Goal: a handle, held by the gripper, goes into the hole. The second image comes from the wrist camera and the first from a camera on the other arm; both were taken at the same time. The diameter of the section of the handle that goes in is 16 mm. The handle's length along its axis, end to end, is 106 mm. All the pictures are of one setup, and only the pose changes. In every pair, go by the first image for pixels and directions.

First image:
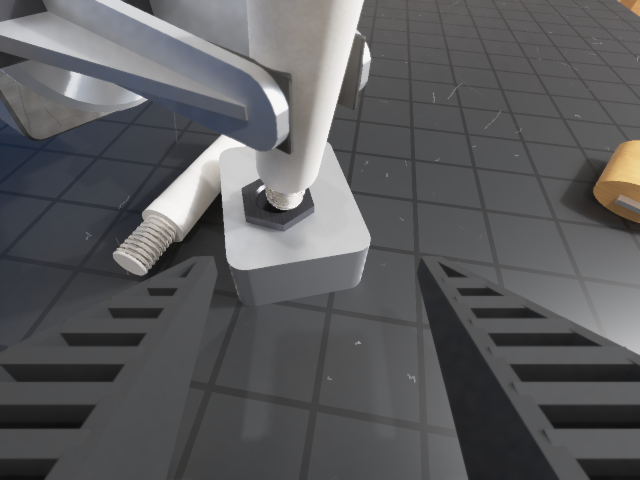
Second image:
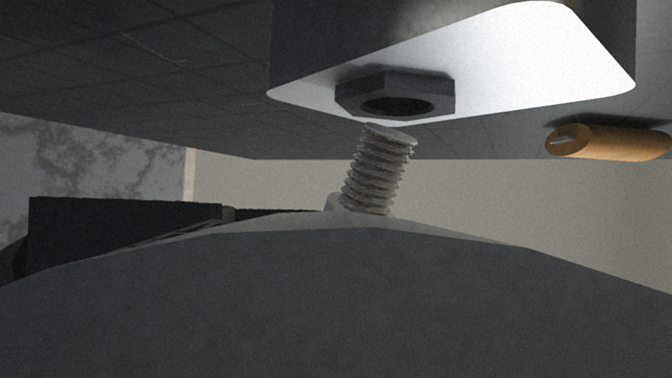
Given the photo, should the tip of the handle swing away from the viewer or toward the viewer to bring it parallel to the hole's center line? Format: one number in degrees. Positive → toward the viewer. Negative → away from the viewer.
24.6
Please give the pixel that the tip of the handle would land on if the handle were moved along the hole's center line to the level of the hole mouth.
(285, 201)

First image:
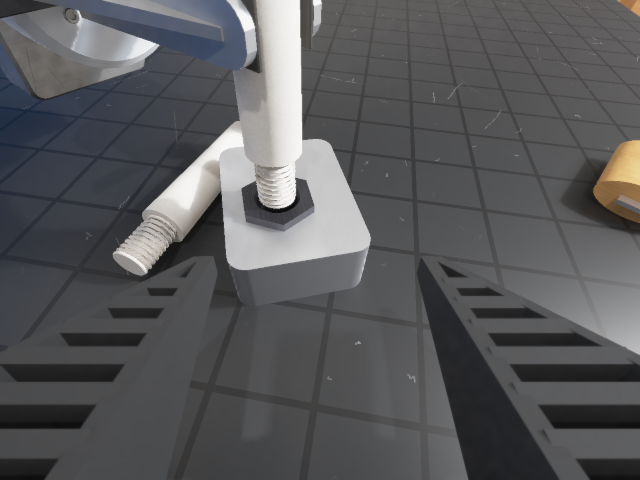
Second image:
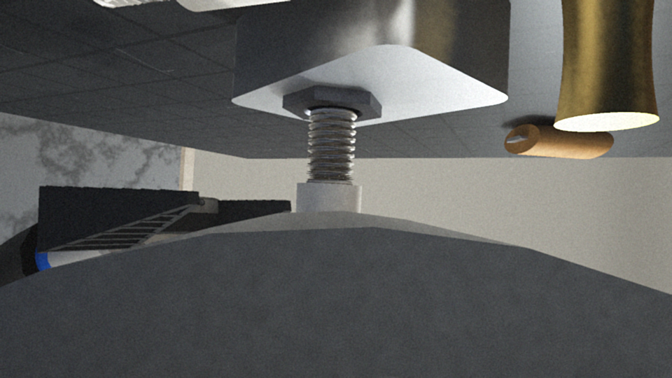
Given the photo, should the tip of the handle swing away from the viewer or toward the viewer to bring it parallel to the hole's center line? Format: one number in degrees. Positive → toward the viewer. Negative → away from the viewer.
0.0
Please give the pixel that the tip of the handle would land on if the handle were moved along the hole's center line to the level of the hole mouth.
(277, 196)

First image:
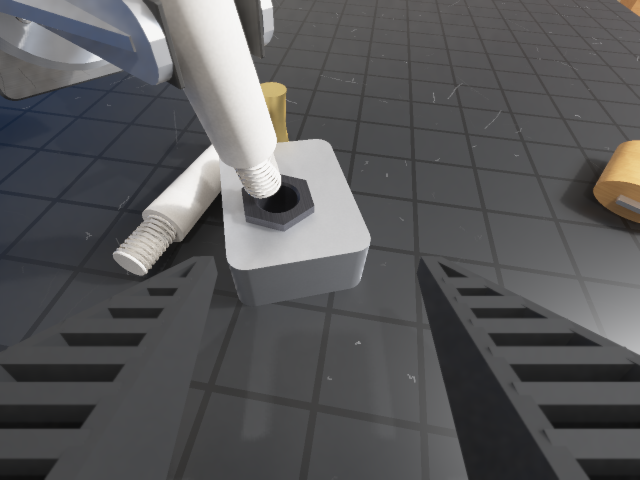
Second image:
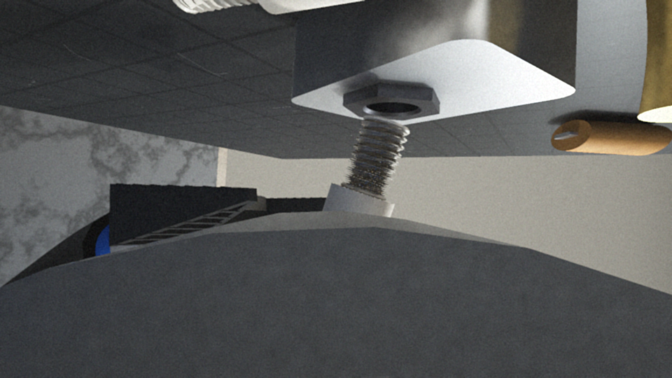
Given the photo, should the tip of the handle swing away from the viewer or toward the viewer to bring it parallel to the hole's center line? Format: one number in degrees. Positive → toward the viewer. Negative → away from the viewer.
13.0
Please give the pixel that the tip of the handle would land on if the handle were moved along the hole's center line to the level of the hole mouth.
(264, 193)
